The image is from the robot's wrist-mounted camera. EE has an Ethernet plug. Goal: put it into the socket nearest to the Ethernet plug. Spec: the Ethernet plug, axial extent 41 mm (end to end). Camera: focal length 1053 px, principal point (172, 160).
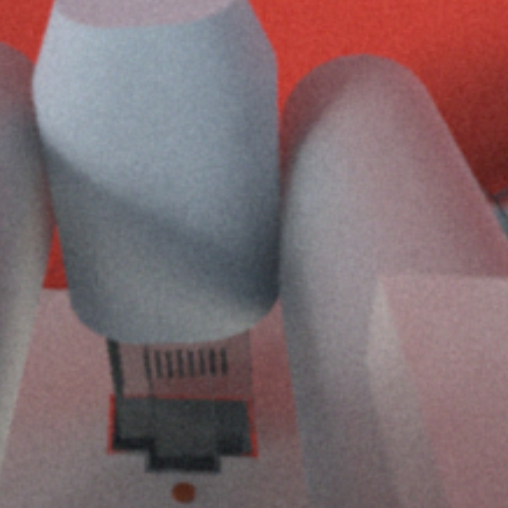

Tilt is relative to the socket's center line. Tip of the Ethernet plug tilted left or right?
Right

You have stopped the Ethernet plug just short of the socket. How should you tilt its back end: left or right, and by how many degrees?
Right, 6°

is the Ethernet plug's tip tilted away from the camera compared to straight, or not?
yes

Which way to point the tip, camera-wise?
Toward the camera.

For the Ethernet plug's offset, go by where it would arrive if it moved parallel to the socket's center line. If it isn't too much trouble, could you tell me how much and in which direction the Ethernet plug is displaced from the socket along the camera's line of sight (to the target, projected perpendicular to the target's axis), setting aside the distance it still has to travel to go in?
0.8 mm away from the camera

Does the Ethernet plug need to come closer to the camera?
Yes.
